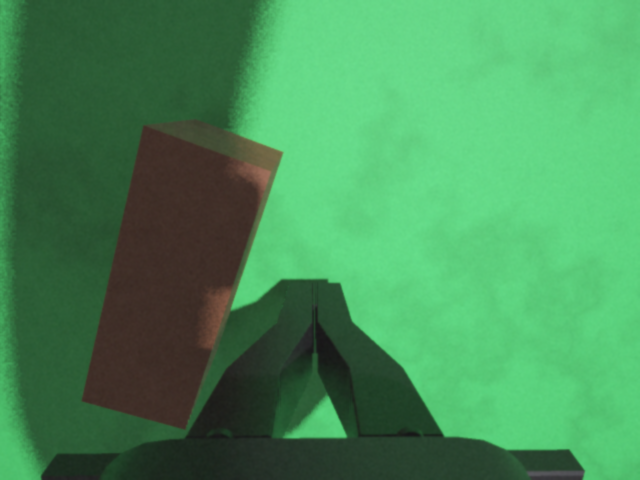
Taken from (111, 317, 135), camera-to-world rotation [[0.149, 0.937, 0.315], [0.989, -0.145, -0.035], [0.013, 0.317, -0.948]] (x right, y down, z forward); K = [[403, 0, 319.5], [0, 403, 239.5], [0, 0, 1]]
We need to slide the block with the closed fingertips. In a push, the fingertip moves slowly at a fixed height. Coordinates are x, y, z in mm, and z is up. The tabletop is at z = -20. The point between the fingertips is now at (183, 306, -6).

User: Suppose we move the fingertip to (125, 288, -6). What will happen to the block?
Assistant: It slides, and turns counterclockwise by about 30° (seen from above).
